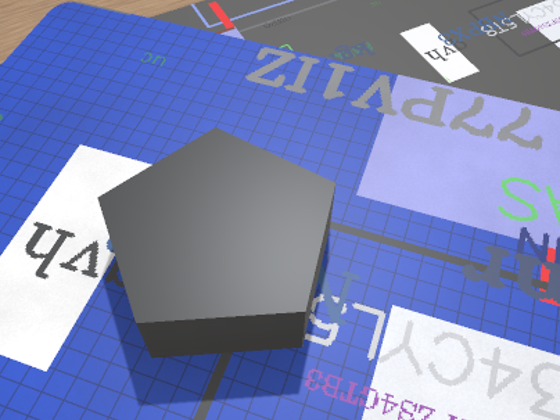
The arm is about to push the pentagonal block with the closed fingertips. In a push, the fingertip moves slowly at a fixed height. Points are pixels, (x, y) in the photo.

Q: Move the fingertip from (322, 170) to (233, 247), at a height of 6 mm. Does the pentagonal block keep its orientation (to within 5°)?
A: Yes.
